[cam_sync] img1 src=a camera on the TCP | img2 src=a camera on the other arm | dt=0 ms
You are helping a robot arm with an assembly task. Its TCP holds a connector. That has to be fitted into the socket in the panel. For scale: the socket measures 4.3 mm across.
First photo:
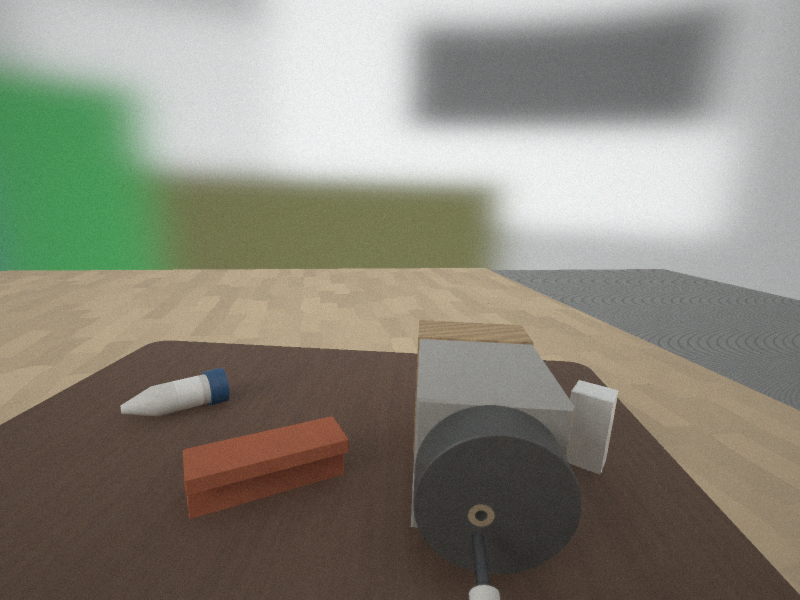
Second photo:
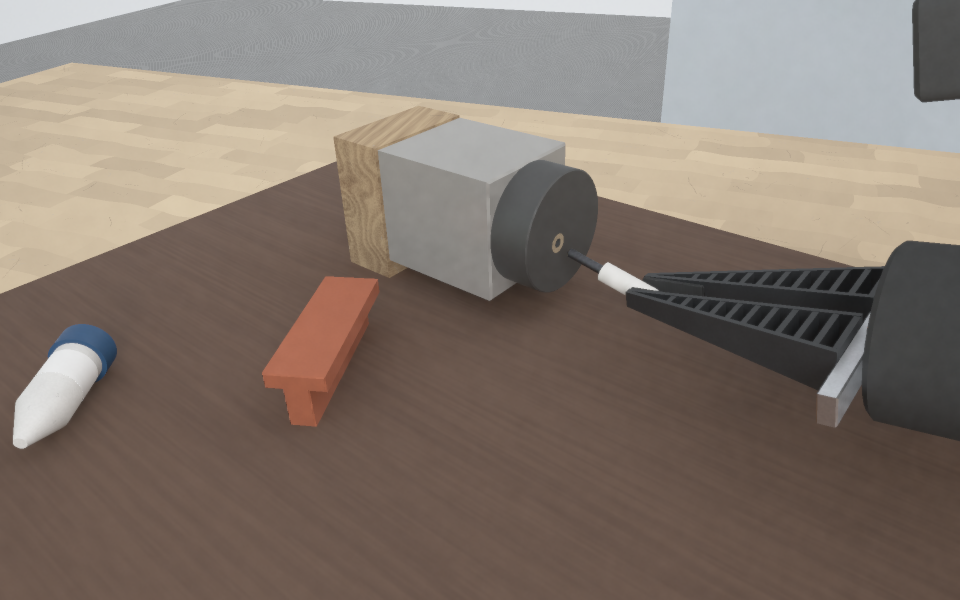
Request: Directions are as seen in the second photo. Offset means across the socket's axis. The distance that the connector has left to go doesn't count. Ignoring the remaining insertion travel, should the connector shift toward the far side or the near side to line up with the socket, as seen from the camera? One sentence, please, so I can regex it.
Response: It should shift toward the far side.

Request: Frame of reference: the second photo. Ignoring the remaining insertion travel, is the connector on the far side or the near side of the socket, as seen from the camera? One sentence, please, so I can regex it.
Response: It is on the near side.

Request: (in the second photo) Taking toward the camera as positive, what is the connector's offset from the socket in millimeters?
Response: 1 mm

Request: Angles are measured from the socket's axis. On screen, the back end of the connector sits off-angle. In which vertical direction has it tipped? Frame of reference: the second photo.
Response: Down

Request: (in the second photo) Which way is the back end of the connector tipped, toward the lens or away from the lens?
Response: Away from the lens

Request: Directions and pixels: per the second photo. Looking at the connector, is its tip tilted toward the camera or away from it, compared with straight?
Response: toward

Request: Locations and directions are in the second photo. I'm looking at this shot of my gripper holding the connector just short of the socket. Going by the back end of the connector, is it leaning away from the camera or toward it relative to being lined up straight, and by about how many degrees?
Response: Away from the camera, 7.2°

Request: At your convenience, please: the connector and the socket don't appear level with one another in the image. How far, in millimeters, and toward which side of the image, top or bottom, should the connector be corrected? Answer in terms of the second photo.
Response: Toward the top, 2 mm
